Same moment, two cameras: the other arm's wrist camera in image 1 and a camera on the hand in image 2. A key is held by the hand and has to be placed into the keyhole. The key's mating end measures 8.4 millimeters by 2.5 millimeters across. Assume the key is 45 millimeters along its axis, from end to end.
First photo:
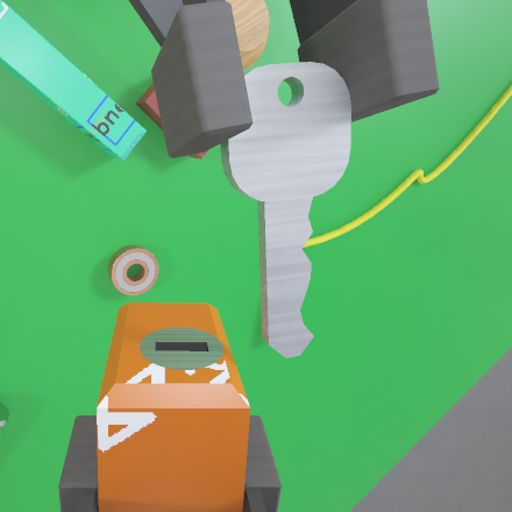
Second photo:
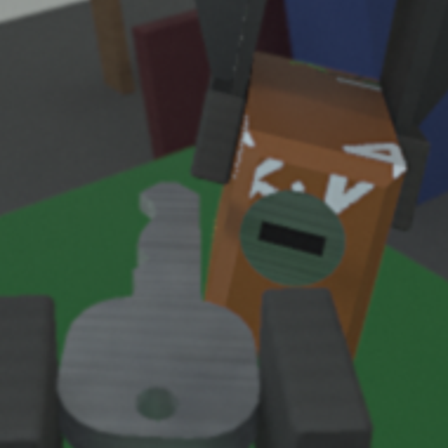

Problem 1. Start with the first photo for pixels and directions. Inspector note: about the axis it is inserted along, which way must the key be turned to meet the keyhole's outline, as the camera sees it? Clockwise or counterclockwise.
clockwise

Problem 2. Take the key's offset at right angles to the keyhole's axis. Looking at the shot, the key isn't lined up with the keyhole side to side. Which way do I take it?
Left

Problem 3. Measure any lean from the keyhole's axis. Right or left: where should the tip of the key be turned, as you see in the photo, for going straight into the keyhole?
left

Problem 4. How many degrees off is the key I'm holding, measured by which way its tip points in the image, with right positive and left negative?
6°

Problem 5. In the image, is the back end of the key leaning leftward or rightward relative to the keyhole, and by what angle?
Leftward, 6°
